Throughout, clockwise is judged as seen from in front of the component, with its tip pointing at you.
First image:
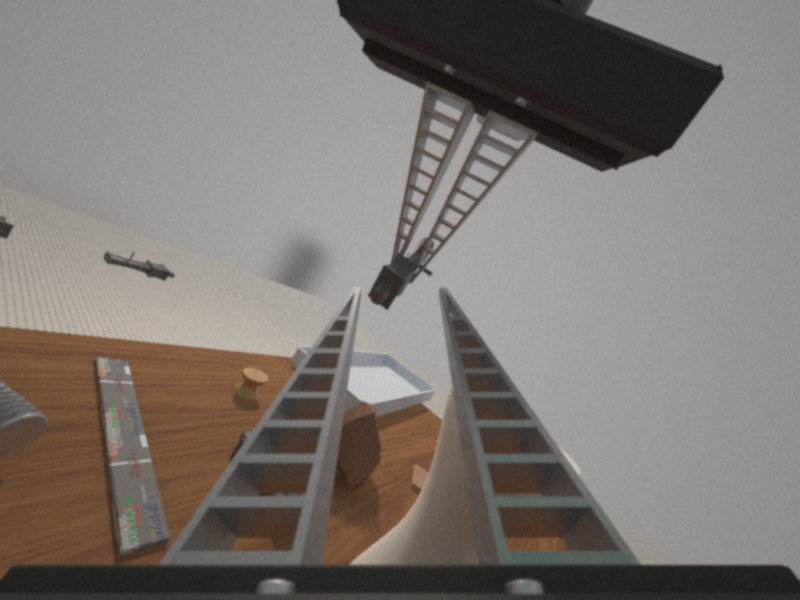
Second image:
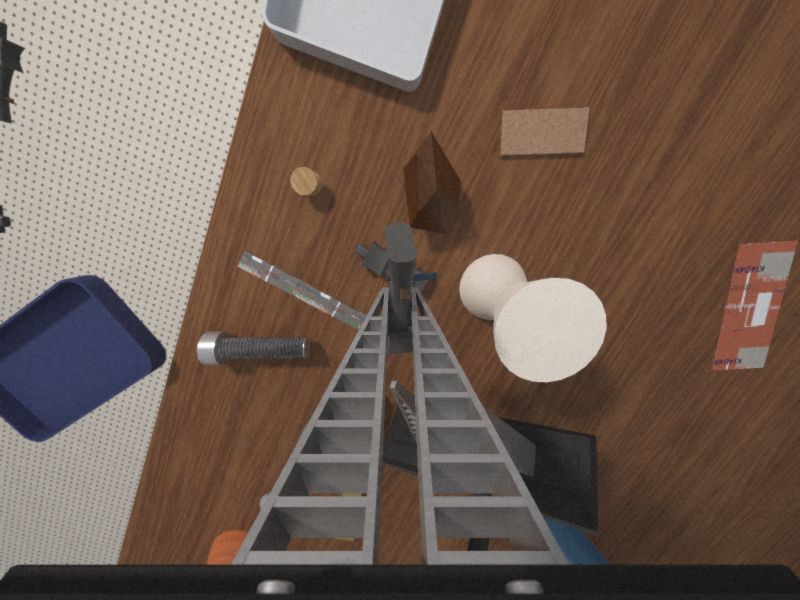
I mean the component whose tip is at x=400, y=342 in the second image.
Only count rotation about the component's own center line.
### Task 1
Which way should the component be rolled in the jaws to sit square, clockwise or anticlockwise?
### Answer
anticlockwise
